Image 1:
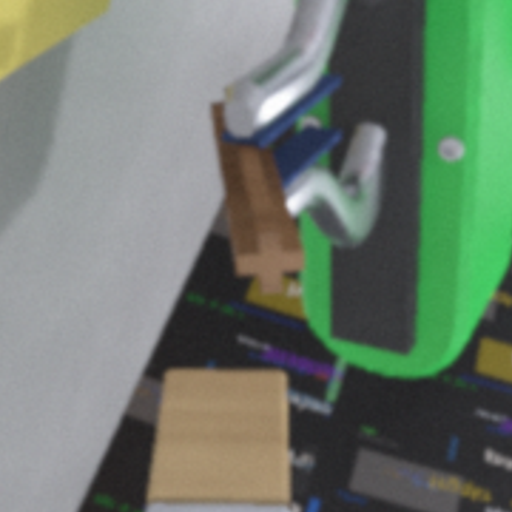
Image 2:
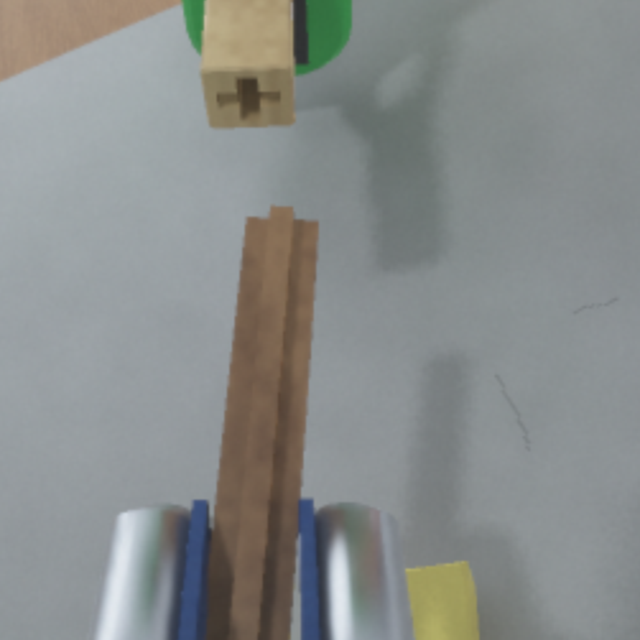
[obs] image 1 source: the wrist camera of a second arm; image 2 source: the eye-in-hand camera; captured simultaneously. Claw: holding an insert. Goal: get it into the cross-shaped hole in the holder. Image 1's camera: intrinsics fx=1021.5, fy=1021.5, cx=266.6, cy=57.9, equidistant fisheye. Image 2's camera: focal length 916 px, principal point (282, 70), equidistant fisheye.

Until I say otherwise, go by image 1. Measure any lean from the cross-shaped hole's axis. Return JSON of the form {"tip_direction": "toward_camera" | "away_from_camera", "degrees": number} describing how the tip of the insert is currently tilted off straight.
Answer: {"tip_direction": "toward_camera", "degrees": 5}

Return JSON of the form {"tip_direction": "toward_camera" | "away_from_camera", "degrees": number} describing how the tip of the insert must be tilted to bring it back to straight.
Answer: {"tip_direction": "away_from_camera", "degrees": 5}

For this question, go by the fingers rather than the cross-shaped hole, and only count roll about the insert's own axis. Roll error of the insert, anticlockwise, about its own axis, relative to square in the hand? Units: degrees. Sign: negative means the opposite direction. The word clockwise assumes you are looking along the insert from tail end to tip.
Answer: 0

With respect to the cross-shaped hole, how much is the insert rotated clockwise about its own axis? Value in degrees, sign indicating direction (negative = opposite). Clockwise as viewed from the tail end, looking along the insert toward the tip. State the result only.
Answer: 2

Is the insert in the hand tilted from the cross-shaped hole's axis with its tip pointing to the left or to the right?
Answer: Right

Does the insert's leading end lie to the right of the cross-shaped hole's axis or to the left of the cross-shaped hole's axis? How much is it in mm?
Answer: Right, 4.3 mm

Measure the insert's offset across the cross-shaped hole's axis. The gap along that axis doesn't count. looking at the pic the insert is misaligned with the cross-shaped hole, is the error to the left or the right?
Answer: to the right

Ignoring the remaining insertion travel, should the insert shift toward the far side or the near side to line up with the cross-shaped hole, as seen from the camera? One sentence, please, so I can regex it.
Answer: It should shift toward the far side.

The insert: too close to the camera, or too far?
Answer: Too close
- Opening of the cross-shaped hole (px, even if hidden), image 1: (226, 414)
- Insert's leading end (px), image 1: (270, 263)
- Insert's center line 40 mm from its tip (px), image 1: (243, 153)
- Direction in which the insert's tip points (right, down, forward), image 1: [0.10, 0.23, -0.97]
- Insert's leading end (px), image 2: (282, 224)
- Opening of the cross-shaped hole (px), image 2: (248, 99)
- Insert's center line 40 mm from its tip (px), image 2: (249, 595)
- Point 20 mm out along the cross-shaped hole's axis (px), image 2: (245, 226)
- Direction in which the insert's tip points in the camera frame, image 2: [0.08, -0.78, 0.62]
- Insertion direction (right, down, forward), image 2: [-0.01, -0.71, 0.70]
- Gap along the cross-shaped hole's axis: 22.9 mm
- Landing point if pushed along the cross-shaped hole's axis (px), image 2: (281, 74)
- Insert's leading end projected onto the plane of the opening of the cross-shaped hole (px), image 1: (271, 379)

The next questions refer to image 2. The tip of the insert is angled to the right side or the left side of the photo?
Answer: It is angled to the right side.

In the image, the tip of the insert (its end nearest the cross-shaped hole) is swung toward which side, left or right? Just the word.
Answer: right
